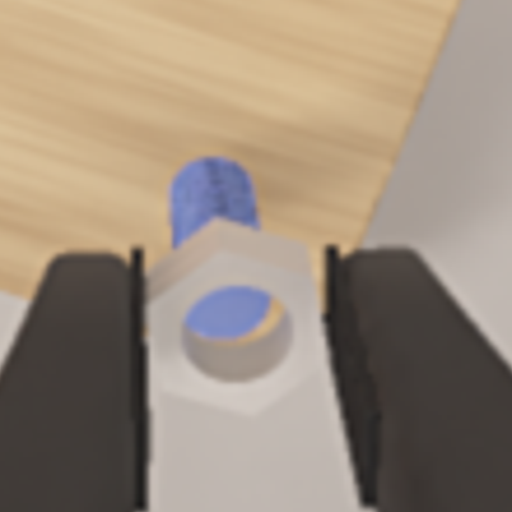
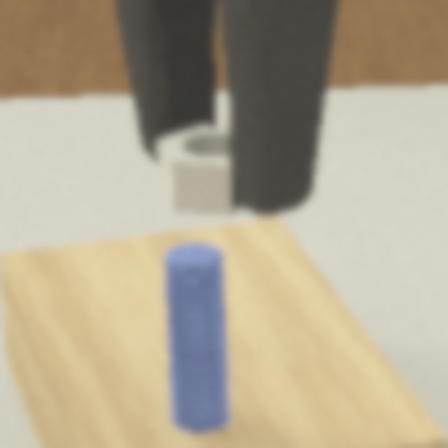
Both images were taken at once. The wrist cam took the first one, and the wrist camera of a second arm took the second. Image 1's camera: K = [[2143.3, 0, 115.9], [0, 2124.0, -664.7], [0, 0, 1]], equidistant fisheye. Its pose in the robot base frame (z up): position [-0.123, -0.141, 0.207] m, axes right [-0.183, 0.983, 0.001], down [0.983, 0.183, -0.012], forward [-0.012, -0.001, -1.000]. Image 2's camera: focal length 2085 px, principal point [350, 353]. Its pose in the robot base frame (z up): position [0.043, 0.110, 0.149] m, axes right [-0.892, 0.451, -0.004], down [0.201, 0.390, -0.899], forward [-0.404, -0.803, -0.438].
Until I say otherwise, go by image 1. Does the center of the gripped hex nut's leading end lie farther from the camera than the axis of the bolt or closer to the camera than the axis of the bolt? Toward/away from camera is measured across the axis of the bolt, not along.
closer

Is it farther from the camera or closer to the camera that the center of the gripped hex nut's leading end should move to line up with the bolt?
farther
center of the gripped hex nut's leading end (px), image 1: [232, 297]
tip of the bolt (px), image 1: [223, 300]
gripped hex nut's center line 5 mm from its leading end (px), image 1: [235, 324]
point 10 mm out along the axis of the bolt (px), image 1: [230, 353]
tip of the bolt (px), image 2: [193, 253]
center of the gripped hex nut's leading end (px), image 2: [216, 196]
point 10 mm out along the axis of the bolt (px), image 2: [190, 179]
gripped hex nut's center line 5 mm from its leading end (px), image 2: [214, 158]
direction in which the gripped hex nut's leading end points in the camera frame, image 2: [0.00, 0.90, 0.44]
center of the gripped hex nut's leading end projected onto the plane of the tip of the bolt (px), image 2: [217, 247]
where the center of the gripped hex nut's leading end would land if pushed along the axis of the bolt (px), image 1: [227, 262]

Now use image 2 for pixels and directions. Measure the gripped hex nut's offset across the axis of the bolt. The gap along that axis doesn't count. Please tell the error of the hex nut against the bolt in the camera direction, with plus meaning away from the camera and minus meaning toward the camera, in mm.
+1.7 mm

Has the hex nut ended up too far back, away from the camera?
Yes

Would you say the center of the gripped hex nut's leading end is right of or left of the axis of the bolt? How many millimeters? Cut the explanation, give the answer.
right, 3.1 mm

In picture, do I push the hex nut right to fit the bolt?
No
